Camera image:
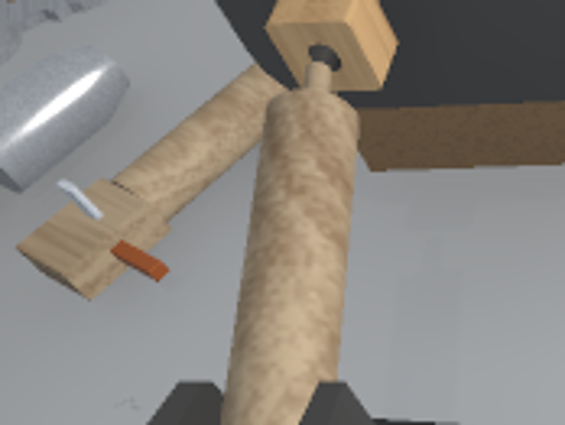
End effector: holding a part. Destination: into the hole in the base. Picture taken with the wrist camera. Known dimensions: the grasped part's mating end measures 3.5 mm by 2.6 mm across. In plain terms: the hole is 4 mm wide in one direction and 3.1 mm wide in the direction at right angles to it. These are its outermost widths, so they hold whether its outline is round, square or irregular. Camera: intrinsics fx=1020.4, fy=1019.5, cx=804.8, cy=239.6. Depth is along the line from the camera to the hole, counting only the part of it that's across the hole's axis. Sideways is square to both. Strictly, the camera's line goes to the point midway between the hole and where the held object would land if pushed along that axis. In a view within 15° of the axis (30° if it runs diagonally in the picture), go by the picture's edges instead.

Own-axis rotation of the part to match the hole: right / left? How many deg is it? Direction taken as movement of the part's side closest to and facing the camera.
Hard to tell from this view: probably between 53° left and 15° left. I'd look again from closer, or from another side.
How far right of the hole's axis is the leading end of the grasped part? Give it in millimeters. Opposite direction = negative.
-0.1
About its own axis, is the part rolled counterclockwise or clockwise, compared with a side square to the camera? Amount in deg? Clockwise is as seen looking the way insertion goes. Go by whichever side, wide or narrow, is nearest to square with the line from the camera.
Unclear from this view: somewhere between 15° clockwise and 24° counterclockwise. A closer look or another angle would help.
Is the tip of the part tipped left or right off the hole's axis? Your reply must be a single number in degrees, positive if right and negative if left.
-11
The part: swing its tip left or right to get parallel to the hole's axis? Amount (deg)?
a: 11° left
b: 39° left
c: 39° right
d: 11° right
d
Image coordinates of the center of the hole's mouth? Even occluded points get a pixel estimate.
(325, 58)
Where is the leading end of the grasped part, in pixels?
(318, 71)
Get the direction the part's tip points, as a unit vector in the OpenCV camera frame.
[-0.15, -0.85, 0.50]
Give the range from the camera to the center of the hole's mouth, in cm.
13.4 cm
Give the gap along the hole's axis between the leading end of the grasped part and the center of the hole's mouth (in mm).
2.3
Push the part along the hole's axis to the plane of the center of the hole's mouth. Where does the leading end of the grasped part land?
(324, 58)
